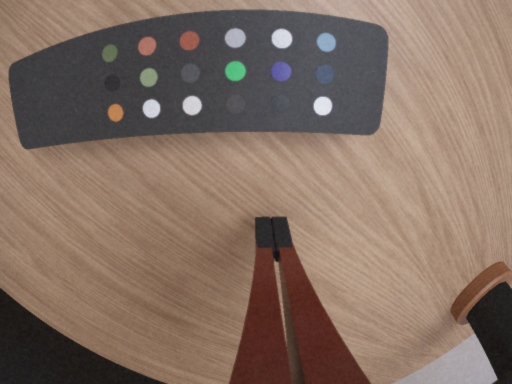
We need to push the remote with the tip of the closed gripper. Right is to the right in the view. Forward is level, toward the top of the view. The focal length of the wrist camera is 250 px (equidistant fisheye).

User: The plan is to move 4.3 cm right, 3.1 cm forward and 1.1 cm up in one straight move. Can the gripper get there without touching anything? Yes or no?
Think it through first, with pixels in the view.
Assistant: Path of the gripper's tip: (270, 222) to (374, 173)
Height above the table: 1.1 cm to 2.1 cm
Nothing is in the way.
Answer: Yes
